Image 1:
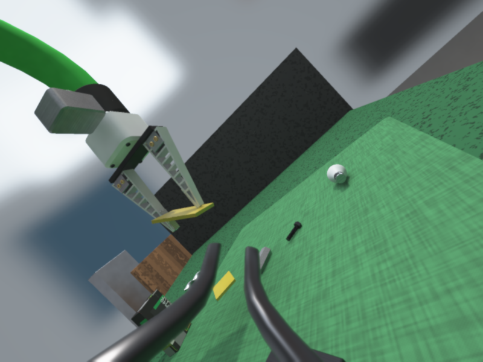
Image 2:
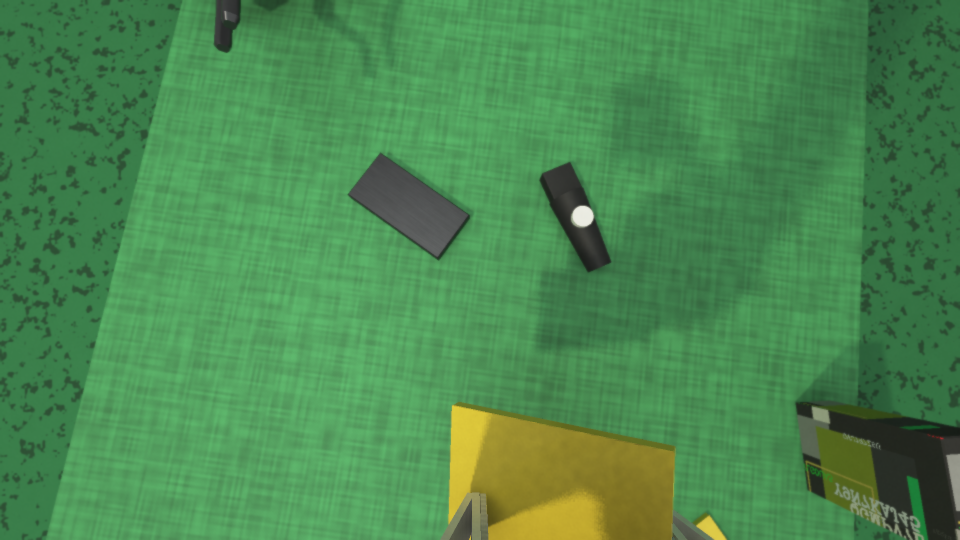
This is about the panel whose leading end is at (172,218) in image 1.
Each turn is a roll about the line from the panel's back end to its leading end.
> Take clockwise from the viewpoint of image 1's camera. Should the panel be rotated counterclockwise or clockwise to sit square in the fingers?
Counterclockwise
